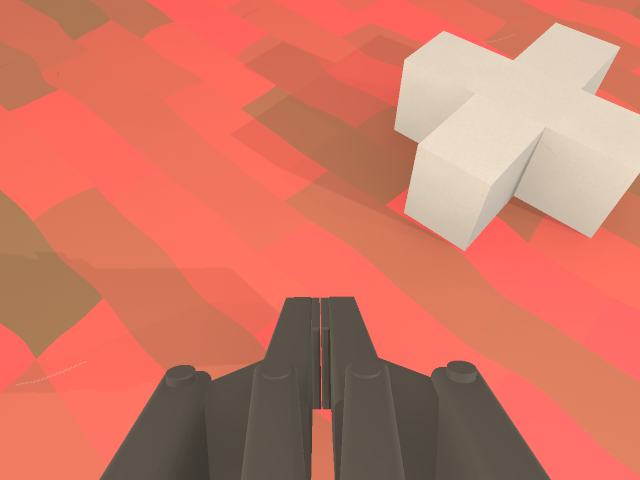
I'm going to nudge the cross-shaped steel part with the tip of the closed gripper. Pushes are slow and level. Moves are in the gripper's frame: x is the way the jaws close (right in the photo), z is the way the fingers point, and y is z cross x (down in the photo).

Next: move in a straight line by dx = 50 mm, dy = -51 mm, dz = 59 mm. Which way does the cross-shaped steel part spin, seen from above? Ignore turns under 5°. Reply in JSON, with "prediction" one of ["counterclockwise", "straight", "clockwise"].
{"prediction": "clockwise"}

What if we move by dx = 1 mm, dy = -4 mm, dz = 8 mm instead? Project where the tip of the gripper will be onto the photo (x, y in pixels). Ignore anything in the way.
(325, 306)

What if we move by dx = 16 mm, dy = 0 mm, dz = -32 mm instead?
(410, 400)

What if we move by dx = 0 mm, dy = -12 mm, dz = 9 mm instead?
(319, 274)
